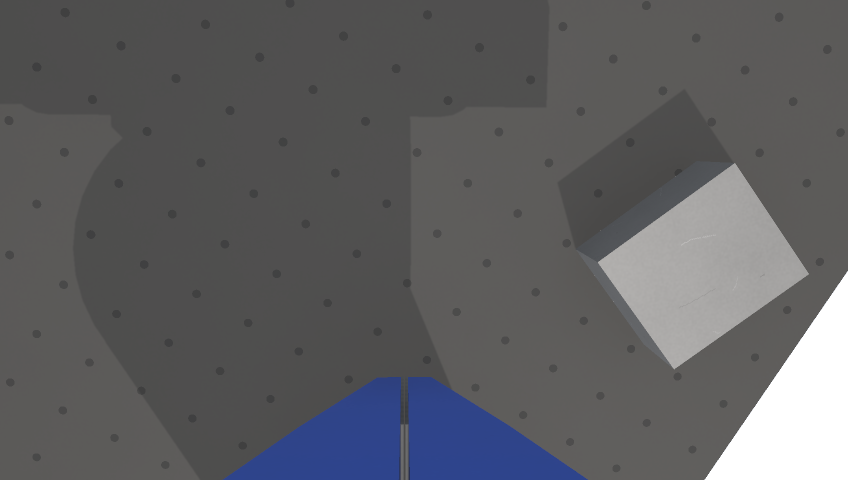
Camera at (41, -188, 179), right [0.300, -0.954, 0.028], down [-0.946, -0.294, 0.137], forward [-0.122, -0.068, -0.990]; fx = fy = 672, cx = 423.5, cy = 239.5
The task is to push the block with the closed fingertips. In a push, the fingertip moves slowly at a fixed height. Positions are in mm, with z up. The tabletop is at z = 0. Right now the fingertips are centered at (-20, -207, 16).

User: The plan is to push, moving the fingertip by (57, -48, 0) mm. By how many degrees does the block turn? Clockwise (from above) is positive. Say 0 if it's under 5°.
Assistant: 34
